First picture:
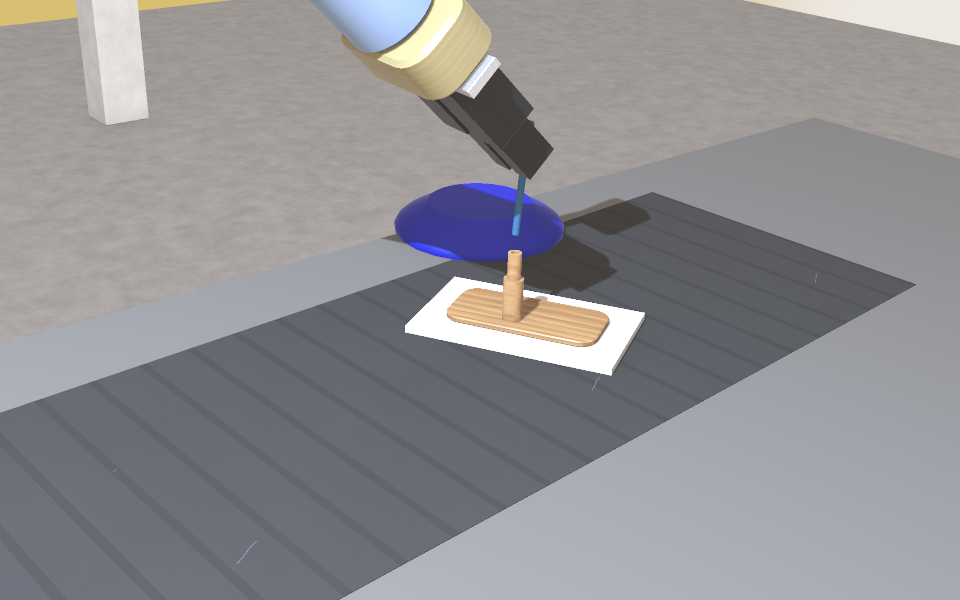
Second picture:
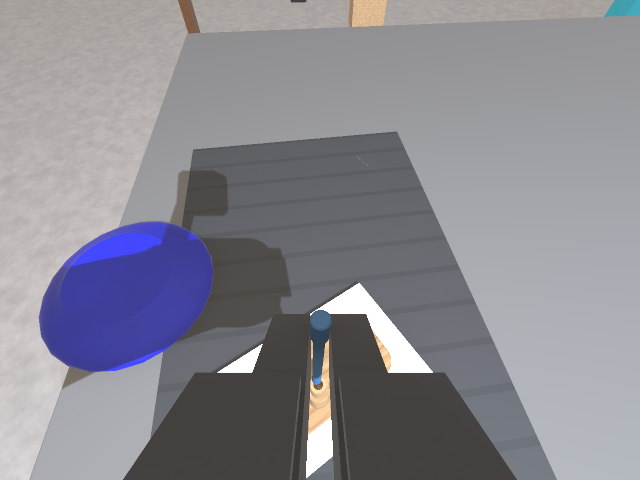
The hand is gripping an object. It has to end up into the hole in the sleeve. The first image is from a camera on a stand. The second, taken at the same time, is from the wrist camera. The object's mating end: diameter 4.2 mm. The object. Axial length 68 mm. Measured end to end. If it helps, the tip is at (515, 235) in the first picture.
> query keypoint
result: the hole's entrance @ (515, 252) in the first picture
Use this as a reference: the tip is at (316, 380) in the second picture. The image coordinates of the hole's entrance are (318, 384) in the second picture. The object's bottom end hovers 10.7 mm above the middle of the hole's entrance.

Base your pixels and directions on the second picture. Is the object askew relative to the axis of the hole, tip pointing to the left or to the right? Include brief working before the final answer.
Tip at (316, 380)
50 mm back along its center line: (319, 341)
If it were straight, that would be at (315, 350)
The difference has a component of 4.1 px to the right
At about 2.99 px/mm, that's 4.1 / 2.99 = 1.4 mm
Its top leans asin(1.4 / 50) = 2° that way, so its tip points to the left
=> left
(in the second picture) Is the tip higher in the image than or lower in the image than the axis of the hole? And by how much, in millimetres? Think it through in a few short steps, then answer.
Tip at (316, 380), hole at (318, 384)
Gap along the axis ≈ 10.7 mm
Pushed straight in, it lands at (316, 384)
Its miss has a component of 0.1 px toward the top of the picture
Scale that way ≈ 2.21 px/mm
Offset = 0.1 / 2.21 = 0.0 mm
=> 0.0 mm
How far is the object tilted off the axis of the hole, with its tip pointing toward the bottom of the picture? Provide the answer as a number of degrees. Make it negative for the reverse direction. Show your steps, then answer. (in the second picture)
Tip at (316, 380)
50 mm back along its center line: (319, 341)
If it were straight, that would be at (315, 350)
The difference has a component of 9.6 px toward the top of the picture
At about 3.05 px/mm, that's 9.6 / 3.05 = 3.1 mm
Its top leans asin(3.1 / 50) = 4° that way, so its tip points toward the bottom of the picture
=> 4
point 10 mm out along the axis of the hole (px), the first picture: (515, 236)
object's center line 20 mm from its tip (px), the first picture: (519, 202)
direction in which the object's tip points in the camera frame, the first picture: [-0.10, 0.90, 0.41]
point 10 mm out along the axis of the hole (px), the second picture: (318, 380)
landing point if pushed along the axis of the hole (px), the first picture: (514, 252)
